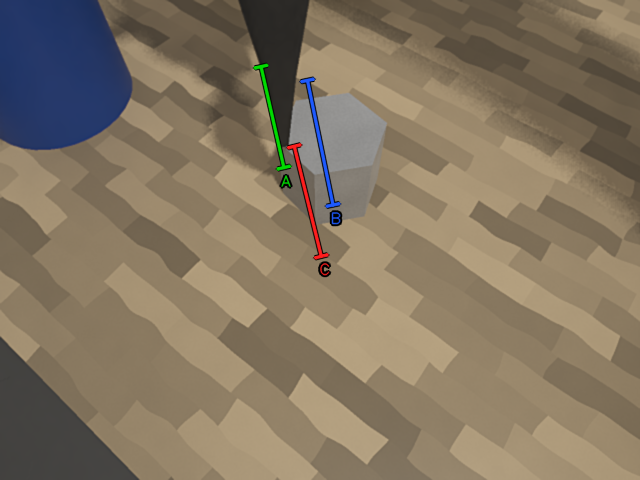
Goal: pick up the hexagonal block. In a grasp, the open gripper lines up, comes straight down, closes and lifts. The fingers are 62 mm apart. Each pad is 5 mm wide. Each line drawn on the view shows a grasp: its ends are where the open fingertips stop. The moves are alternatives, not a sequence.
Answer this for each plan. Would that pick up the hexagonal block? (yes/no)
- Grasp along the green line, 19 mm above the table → no
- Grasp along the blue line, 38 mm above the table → no
